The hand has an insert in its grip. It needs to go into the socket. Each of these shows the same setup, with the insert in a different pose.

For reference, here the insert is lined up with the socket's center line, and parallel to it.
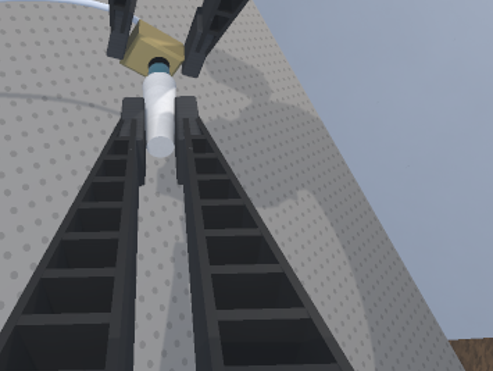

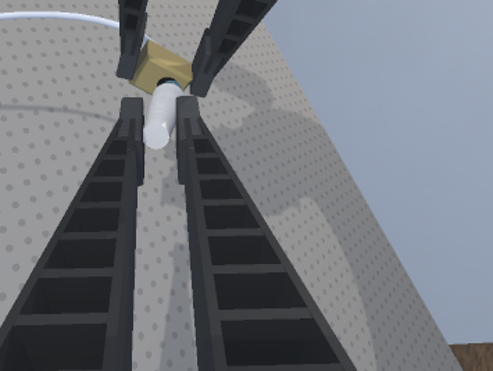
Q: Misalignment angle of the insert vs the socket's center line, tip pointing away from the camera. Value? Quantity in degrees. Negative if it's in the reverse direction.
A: 15
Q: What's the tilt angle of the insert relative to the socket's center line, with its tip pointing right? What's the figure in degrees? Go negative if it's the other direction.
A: 7
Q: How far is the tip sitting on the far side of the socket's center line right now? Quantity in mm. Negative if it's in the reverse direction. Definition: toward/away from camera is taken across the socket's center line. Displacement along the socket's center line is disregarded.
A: -0.4

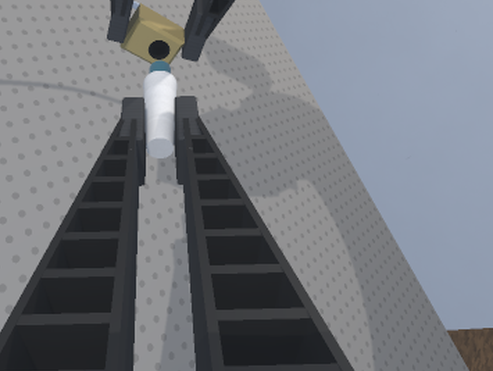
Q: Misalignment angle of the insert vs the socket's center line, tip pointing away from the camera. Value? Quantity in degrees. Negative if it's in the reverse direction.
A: -1
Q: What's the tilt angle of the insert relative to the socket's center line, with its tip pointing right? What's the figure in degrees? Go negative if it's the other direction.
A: 0
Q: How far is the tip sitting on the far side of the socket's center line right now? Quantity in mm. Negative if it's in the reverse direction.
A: 3.9

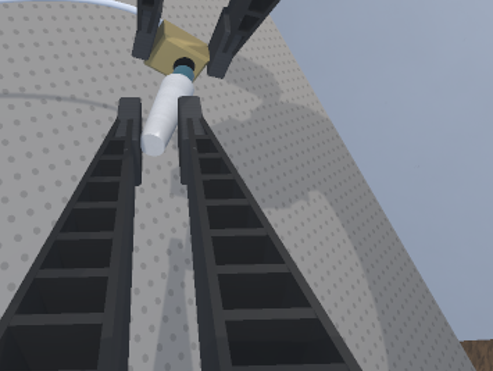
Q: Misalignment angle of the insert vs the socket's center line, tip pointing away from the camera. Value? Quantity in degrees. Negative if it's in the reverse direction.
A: 3
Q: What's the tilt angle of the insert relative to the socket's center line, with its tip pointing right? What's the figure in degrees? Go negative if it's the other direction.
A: 15
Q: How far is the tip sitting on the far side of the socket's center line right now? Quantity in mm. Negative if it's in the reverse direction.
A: 1.4
